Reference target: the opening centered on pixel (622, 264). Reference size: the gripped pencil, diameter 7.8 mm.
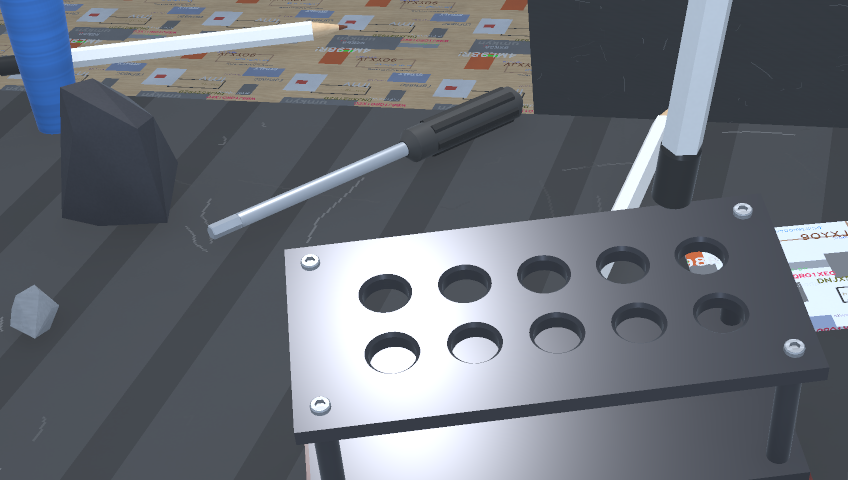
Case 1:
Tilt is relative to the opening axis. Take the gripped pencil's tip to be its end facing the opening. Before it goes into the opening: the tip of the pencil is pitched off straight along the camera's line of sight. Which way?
Toward the lens
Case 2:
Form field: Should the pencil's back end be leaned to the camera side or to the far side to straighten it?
The back end should be leaned 2.3° to the camera side.
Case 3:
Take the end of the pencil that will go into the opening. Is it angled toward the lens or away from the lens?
Toward the lens
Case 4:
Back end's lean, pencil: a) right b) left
a
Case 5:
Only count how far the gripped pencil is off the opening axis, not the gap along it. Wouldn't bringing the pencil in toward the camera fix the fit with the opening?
No
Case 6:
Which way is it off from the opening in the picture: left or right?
Right
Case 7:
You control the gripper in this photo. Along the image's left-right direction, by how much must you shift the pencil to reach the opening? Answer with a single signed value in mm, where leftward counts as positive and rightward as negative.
+9 mm
